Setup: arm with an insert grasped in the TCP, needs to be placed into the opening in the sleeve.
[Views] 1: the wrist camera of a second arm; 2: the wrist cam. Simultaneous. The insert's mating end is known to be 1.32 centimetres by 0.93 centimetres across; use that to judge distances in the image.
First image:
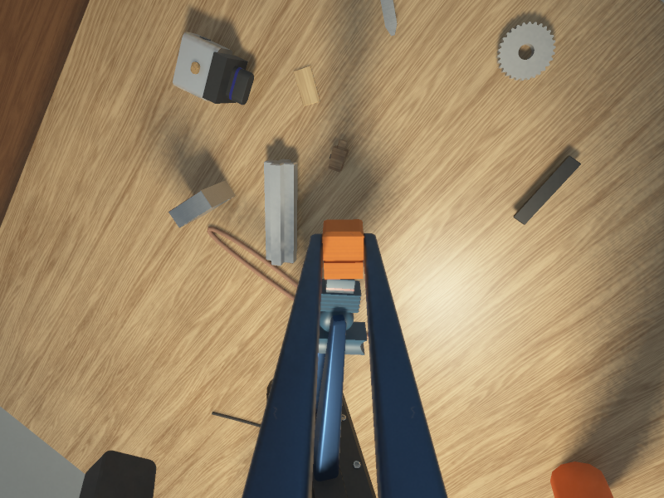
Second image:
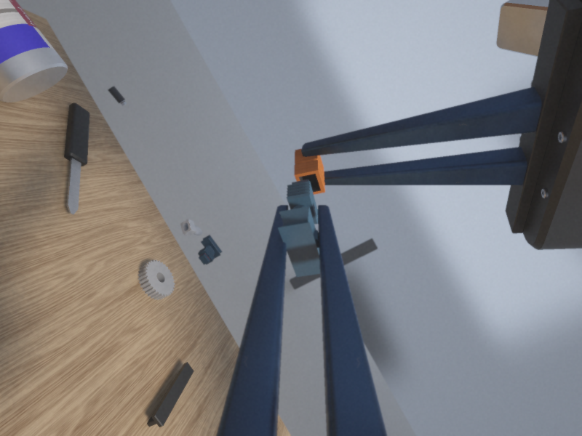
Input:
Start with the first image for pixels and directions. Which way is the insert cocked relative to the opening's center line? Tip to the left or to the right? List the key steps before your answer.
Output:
Tip at (340, 274)
20 mm back along its center line: (337, 306)
If it were straight, that would be at (341, 305)
The difference has a component of 4.4 px to the left
At about 1.98 px/mm, that's 4.4 / 1.98 = 2.2 mm
Its tail end leans asin(2.2 / 20) = 6° that way, so its tip points to the right
=> right
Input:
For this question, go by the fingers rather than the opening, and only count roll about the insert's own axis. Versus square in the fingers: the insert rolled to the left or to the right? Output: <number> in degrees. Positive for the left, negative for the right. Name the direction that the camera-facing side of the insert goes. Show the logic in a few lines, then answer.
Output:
Across its tip, its midline runs from (327, 273) to (353, 274)
Square in the fingers, that would run from (328, 275) to (353, 273)
So it's rolled about 13° to the left
=> 13
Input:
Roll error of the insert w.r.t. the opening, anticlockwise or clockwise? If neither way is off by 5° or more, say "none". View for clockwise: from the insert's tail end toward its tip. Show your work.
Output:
Across its tip, its midline runs from (327, 273) to (353, 274)
Matched to the opening, that would run from (327, 273) to (353, 275)
So it's rolled about 2° clockwise
=> none
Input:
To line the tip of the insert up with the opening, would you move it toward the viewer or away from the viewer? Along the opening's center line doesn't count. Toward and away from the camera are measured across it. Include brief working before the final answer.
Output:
The first image: tip at (340, 274), opening at (343, 270)
The second image: tip at (303, 189), opening at (310, 183)
Let g be the gap along the axis, d the offset away from the first image's camera, and s the offset to the right in the first image
s ≈ -1.3 mm
In the first image it looks 1.9 mm out along the axis: 0.8 g - 0.59 d = 1.9
In the second image it looks -4.0 mm across the axis (right is positive): -0.97 d + 0.23 s = -4.0
Solving: g = 5.2 mm, d = 3.8 mm
=> toward
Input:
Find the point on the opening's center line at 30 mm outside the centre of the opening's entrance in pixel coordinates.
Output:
(344, 318)
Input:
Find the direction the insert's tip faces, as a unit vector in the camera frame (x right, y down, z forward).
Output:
[0.09, -0.86, -0.51]
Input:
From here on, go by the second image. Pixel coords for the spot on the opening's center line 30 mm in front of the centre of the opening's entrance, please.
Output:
(310, 224)
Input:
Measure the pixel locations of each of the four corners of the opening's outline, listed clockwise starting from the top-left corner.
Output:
(298, 176), (315, 173), (321, 190), (304, 193)
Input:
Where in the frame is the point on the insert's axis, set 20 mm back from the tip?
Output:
(302, 213)
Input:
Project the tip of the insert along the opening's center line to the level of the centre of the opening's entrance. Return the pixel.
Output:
(303, 183)
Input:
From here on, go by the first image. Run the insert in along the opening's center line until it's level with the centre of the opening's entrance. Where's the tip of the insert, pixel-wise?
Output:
(340, 265)
